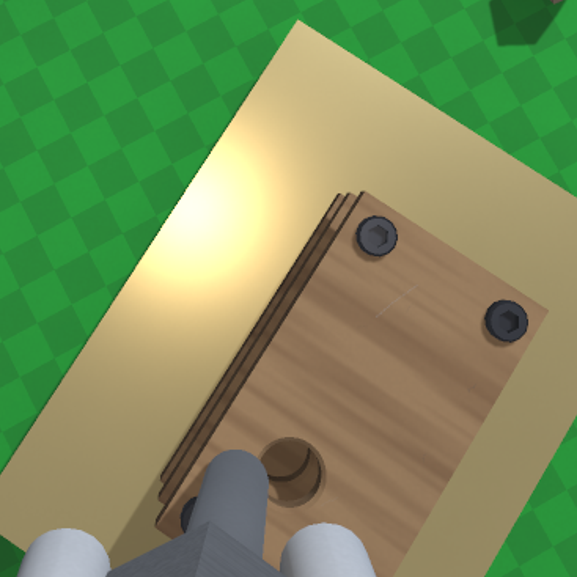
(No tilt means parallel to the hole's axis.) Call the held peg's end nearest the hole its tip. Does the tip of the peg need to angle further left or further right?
Further left
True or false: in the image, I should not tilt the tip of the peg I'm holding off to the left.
False
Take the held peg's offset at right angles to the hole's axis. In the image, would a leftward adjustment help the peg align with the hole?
No
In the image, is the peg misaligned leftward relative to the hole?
Yes
